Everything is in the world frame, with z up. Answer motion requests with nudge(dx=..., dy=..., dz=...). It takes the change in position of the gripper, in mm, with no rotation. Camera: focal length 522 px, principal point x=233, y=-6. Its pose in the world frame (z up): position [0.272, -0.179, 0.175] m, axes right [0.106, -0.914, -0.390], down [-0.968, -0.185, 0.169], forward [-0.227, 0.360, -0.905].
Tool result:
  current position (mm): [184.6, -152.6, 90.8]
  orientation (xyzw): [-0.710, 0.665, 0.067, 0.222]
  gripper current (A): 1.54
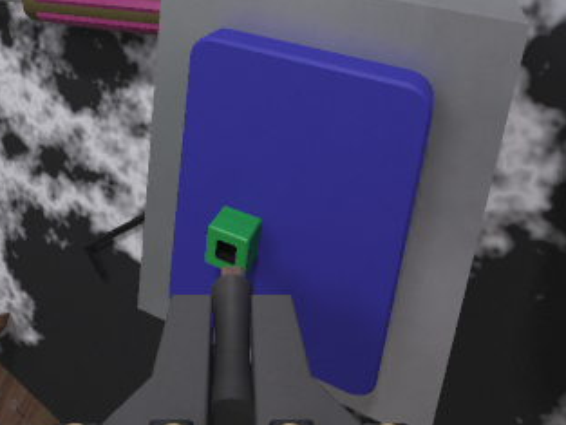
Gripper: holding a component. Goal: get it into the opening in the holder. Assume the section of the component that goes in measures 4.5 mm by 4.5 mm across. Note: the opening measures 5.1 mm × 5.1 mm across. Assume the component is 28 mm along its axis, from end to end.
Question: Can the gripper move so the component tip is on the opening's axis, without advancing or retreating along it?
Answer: nudge(dx=0.5, dy=3.7, dz=0.0)
